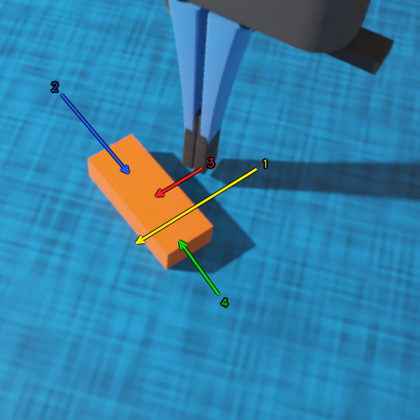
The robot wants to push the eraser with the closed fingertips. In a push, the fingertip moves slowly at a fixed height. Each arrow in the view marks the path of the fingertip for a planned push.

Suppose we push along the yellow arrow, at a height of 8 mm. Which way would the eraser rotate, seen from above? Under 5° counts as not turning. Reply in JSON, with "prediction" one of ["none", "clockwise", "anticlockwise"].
{"prediction": "clockwise"}

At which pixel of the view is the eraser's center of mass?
(148, 199)

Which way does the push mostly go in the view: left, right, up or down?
left

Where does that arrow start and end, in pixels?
From (255, 169) to (137, 242)
